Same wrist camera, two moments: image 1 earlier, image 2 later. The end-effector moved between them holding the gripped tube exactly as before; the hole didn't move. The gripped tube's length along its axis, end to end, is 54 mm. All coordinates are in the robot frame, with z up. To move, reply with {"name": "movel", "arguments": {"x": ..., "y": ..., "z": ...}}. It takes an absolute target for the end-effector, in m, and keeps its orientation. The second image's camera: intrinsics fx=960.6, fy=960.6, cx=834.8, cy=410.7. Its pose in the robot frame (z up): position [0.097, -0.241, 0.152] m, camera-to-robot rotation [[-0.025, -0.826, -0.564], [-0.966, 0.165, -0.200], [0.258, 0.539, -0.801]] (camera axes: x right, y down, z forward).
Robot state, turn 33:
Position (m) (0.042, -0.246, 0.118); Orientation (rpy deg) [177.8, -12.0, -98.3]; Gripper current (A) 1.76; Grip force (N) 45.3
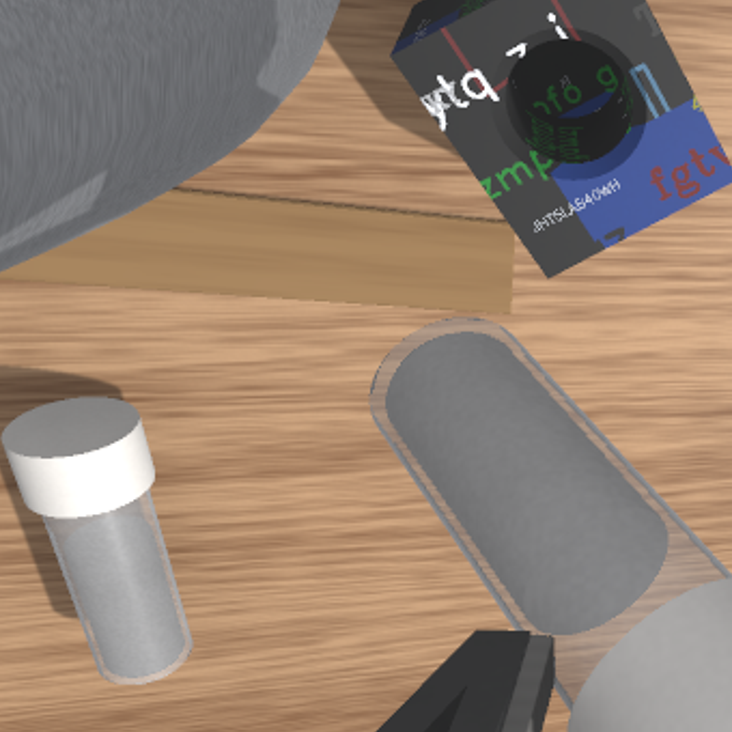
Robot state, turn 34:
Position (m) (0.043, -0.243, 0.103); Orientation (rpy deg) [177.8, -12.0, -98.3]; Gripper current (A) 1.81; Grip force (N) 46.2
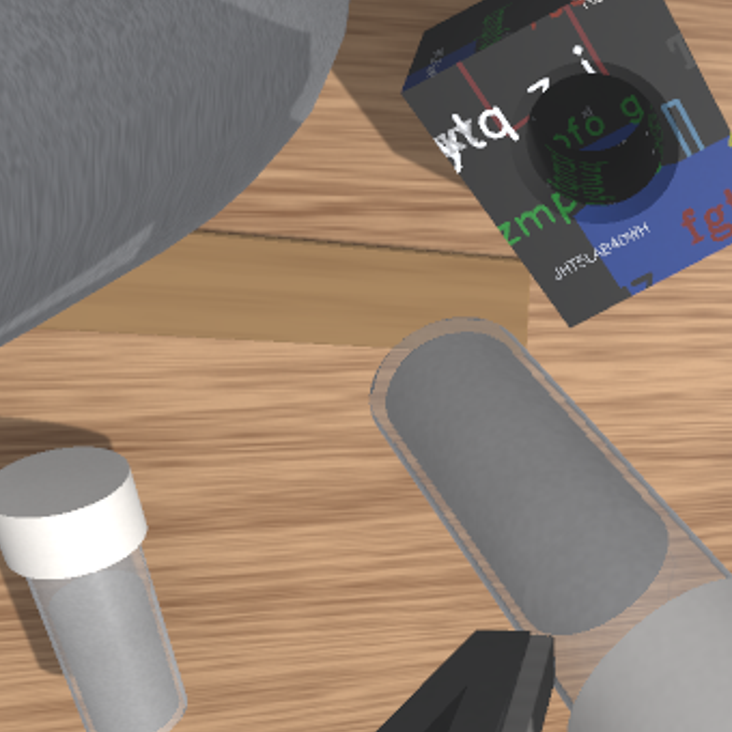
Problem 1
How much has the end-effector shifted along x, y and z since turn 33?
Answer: (0.001, 0.003, -0.015)
